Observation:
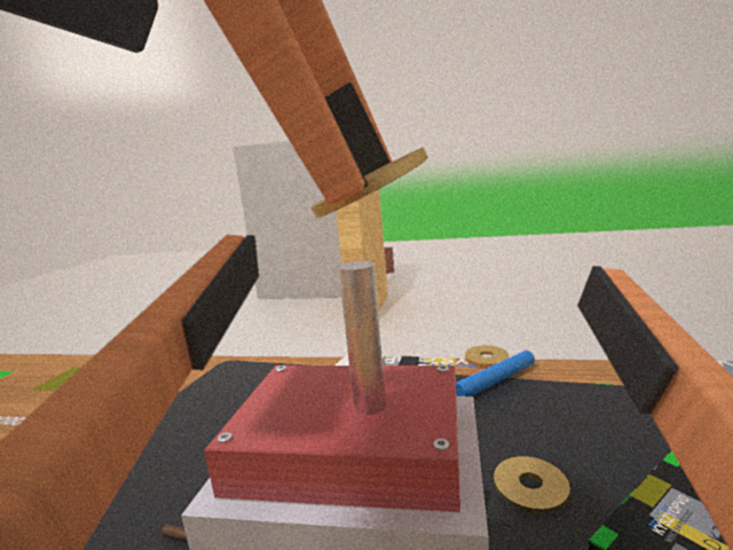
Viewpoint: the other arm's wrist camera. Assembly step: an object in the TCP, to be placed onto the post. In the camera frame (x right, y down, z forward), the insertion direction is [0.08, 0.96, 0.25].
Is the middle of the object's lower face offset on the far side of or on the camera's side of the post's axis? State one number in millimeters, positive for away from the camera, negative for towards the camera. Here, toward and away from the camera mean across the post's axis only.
1.3

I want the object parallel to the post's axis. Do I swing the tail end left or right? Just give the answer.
right

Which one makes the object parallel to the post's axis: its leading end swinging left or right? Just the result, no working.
left
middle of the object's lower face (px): [371, 188]
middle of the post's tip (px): [356, 265]
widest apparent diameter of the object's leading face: 127 px
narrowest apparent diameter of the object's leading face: 8 px
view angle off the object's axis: 87°
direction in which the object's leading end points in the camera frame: [0.46, 0.85, 0.25]
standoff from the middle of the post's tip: 27.3 mm
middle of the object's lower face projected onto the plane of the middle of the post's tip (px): [377, 262]
